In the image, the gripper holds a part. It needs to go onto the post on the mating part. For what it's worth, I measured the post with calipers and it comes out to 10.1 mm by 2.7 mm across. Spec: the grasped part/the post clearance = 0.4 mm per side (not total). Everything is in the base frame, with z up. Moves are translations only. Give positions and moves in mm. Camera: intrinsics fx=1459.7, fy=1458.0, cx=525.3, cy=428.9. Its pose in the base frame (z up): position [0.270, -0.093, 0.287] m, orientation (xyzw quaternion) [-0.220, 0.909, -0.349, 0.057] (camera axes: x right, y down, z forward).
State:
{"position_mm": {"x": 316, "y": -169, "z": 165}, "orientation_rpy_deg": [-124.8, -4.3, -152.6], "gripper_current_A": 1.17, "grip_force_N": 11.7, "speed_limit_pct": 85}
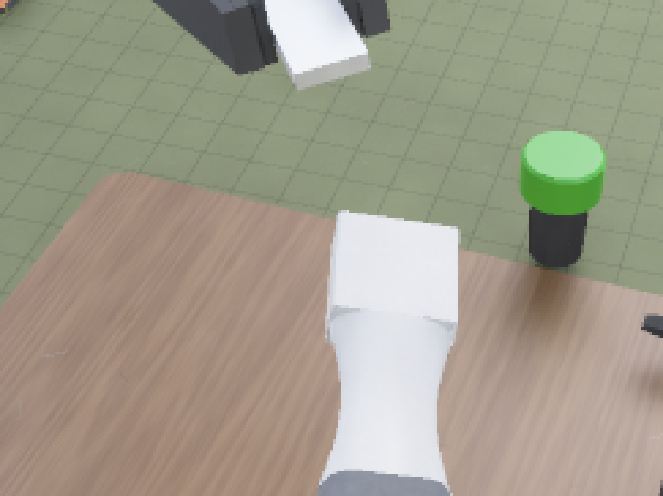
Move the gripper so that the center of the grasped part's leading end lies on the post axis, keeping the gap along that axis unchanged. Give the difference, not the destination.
{"x": -2, "y": -2, "z": 1}
